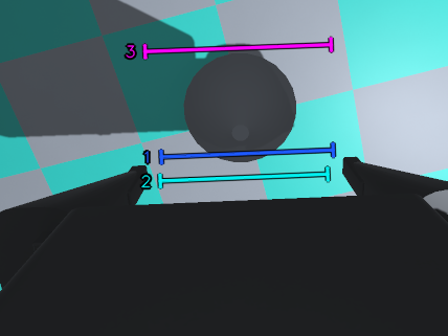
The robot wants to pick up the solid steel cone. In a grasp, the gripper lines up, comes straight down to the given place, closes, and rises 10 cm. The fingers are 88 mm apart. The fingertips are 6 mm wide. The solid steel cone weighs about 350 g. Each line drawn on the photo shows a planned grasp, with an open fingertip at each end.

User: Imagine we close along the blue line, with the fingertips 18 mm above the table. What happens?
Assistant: A finger catches its edge, and pushes it aside.
